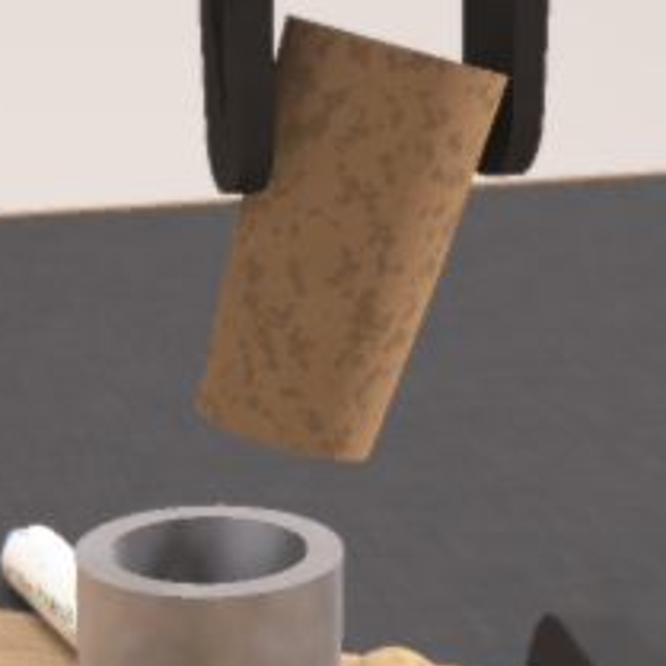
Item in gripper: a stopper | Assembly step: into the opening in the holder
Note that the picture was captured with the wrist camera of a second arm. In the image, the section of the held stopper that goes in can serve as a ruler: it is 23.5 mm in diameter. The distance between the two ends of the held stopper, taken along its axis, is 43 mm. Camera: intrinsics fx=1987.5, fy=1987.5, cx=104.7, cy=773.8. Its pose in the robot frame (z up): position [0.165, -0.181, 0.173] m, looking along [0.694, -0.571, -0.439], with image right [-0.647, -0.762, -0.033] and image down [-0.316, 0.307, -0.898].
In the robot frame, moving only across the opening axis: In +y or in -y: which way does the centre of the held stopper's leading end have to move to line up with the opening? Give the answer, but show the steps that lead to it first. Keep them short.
Move right ≈ -8.9 mm, along [-0.69, -0.72, 0.00]
Move away from the camera ≈ 5.8 mm, along [0.72, -0.69, 0.00]
y: -8.9 × -0.72 + 5.8 × -0.69 = 2.4 mm
Answer: +y

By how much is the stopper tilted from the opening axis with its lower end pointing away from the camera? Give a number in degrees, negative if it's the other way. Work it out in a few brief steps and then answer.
If it were straight, the stopper would be seen about 74° from end-on
It's seen about 79° from end-on
Its upper end leans 79 - 74 = 5° away from the camera, so its lower end points towards the camera
Answer: -5

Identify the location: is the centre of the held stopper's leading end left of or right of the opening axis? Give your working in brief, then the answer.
Lower end at (282, 430), opening at (208, 548)
Gap along the axis ≈ 16.5 mm
Pushed straight in, it lands at (281, 564)
Its miss has a component of 73.4 px right
Scale that way ≈ 8.28 px/mm
Offset = 73.4 / 8.28 = 8.9 mm
Answer: right

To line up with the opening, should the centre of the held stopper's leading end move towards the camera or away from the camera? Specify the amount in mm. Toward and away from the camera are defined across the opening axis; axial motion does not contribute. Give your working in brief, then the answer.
Lower end at (282, 430), opening at (208, 548)
Gap along the axis ≈ 16.5 mm
Pushed straight in, it lands at (281, 564)
Its miss has a component of 16.4 px towards the camera
Scale that way ≈ 2.83 px/mm
Offset = 16.4 / 2.83 = 5.8 mm
Answer: 5.8 mm away

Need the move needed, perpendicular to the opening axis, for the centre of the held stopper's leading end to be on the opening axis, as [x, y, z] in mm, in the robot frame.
[10.3, 2.4, 0.0]

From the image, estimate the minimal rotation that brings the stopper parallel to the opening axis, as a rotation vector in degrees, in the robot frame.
[-15, 8, 0]

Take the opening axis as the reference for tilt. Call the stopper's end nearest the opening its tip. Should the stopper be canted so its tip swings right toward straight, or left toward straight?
Right

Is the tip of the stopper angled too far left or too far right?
Too far left

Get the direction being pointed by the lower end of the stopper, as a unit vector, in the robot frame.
[0.14, 0.26, -0.96]
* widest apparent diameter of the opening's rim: 199 px
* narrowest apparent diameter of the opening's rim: 67 px
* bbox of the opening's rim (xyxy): [108, 516, 307, 583]
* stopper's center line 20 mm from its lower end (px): (333, 259)
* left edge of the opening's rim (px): (108, 549)
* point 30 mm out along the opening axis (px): (205, 303)
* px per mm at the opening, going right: 8.2
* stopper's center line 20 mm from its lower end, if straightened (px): (283, 255)
